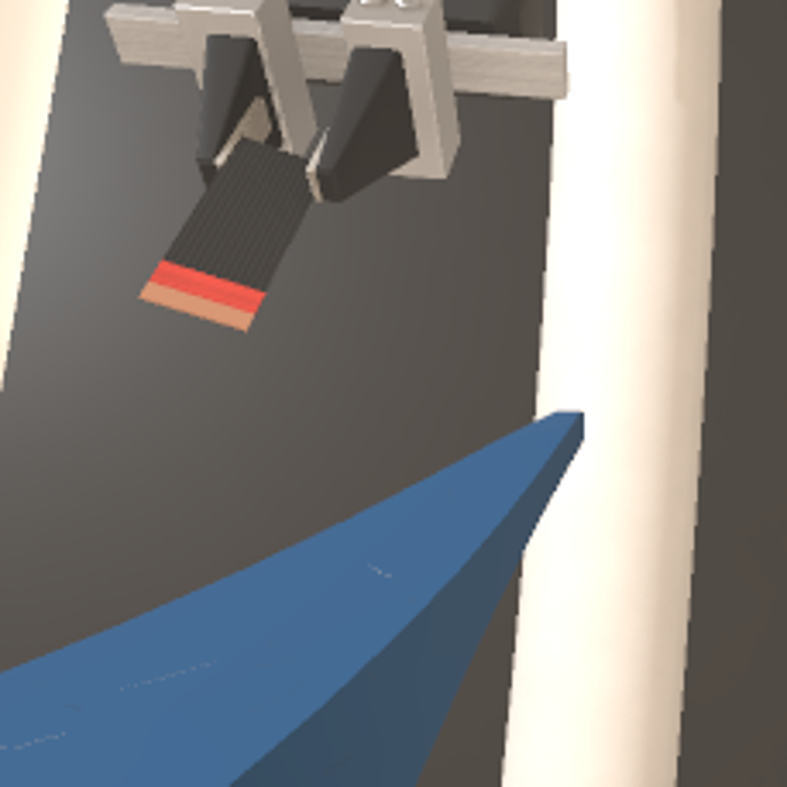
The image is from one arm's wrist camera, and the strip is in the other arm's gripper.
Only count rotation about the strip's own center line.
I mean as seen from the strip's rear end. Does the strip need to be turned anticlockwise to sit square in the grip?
No
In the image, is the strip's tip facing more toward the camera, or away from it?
Toward
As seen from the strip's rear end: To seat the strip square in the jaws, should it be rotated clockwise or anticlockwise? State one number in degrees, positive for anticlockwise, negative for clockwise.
-19
